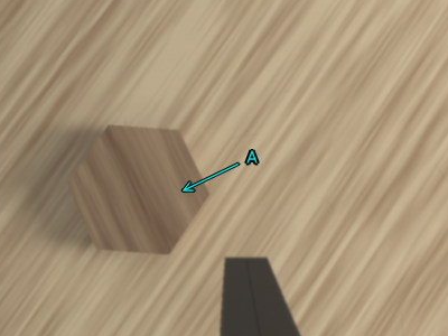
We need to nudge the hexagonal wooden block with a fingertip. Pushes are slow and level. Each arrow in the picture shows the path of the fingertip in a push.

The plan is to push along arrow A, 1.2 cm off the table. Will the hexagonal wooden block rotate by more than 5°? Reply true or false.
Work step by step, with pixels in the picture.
The push goes from [238, 163] to [183, 190].
In the picture, it goes mostly left.
The center of mass is at [140, 189].
The push's line passes below the center of mass.
Pushing left, below the center of mass, turns it clockwise.
Answer: true
